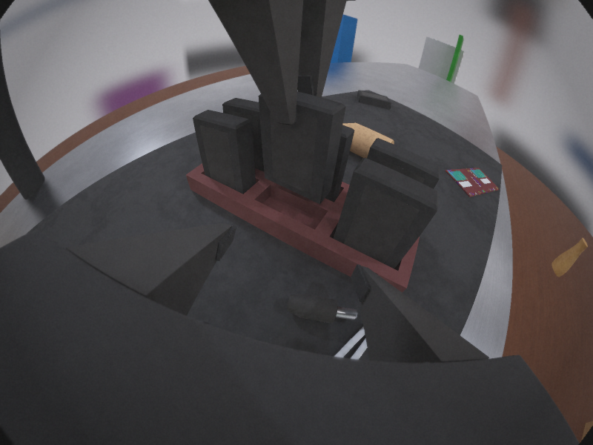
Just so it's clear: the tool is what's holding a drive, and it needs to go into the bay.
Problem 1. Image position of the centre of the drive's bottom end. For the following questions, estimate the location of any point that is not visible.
(297, 185)
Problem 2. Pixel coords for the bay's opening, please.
(290, 205)
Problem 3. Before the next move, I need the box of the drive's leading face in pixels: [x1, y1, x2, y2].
[267, 170, 327, 203]
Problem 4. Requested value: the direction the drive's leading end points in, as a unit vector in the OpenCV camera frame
[-0.03, 0.61, 0.79]
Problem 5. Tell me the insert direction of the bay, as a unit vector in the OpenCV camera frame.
[-0.06, 0.65, 0.76]
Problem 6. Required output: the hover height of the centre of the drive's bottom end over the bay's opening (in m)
0.0093
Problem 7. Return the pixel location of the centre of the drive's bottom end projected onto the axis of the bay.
(291, 193)
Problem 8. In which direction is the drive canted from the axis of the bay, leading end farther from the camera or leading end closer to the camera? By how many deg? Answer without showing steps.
3 degrees farther
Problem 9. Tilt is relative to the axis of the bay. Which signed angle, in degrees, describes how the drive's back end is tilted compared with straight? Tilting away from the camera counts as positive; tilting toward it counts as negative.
-3°
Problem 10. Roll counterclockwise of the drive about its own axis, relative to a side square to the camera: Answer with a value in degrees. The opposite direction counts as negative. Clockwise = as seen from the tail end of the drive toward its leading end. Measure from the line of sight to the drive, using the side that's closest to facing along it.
-31
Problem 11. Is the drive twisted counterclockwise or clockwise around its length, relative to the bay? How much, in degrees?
2 degrees clockwise
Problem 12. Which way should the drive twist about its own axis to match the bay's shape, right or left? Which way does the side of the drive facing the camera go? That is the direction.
right
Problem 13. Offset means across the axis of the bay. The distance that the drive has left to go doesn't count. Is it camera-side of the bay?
No.
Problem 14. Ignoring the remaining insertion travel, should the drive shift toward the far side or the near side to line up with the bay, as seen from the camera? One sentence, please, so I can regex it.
It should shift toward the near side.
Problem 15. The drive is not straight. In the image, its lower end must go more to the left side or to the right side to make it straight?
left
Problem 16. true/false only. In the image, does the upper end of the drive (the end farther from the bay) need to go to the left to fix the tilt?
false
